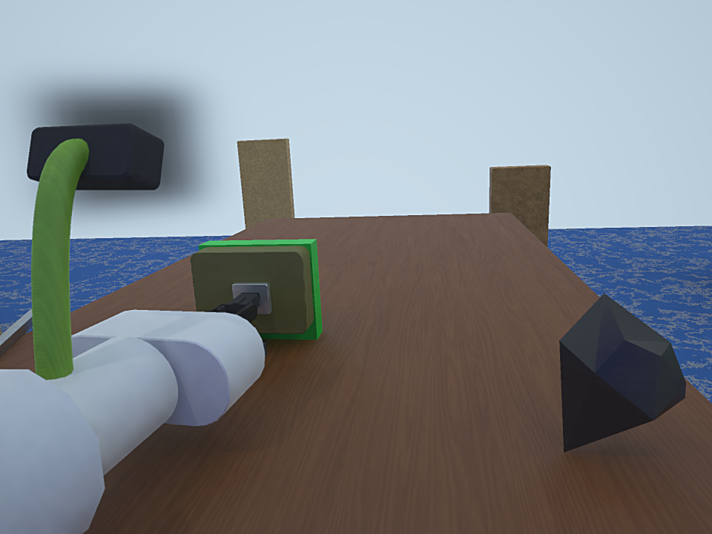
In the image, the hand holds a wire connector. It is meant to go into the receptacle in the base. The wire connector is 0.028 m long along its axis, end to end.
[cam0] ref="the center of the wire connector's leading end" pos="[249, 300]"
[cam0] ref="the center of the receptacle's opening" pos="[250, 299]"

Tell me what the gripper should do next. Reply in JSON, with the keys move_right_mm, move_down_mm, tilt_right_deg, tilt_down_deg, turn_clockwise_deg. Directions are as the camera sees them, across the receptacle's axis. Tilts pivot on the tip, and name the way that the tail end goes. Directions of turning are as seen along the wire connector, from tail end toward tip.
{"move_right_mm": 0.0, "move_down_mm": 0.0, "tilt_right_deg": 0, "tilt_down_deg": 0, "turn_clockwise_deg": 0}
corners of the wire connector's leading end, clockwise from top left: [239, 293], [258, 293], [259, 306], [241, 306]
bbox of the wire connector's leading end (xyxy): [239, 293, 259, 306]
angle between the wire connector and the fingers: 4.4°
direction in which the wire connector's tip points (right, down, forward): [0.15, -0.24, 0.96]
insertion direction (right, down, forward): [0.16, -0.24, 0.96]
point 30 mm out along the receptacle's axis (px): [236, 311]
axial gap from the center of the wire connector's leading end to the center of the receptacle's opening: 2.3 mm
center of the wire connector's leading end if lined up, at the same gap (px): [249, 300]
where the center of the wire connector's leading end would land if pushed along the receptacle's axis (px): [250, 299]
